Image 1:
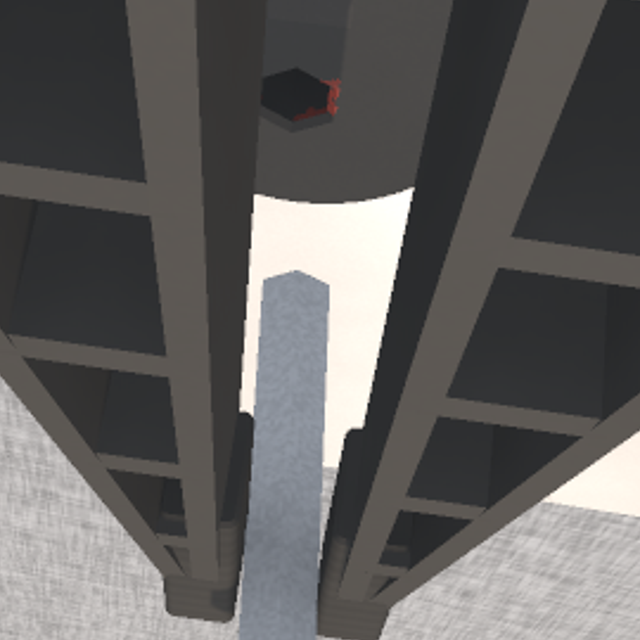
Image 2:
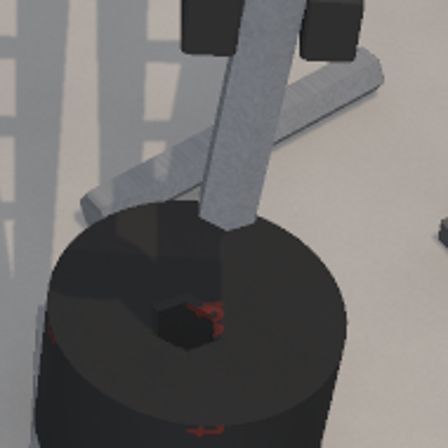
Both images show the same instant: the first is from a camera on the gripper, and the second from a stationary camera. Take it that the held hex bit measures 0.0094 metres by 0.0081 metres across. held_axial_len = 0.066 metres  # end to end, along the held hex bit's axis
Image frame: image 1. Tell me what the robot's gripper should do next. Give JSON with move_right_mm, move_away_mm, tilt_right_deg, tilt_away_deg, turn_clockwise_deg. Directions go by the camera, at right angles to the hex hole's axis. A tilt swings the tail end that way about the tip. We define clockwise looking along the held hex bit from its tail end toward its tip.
{"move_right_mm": -2.7, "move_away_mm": -2.5, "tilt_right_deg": -2, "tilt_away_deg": 3, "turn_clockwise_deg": 0}
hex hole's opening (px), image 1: [294, 101]
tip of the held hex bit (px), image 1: [295, 290]
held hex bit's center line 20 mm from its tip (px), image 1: [287, 429]
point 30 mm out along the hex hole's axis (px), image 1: [272, 293]
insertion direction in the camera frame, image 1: [0.08, -0.90, 0.43]
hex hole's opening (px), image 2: [186, 322]
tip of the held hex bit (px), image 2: [226, 211]
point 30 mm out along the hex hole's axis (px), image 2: [209, 185]
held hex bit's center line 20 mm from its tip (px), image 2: [249, 108]
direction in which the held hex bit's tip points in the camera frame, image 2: [-0.12, 0.74, 0.66]
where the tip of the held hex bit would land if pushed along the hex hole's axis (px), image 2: [204, 335]
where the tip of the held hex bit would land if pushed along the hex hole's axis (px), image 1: [313, 116]

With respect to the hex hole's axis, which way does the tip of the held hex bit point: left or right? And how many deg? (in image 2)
1.9 degrees left

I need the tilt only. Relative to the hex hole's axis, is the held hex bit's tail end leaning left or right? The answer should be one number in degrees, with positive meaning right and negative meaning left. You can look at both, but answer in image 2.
1.9

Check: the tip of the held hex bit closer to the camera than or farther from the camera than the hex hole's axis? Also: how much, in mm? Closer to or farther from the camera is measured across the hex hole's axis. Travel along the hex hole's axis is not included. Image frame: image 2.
2 mm closer

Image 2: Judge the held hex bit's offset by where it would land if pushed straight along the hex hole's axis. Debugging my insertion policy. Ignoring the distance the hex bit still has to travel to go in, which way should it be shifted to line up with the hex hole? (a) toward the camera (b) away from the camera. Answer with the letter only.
b
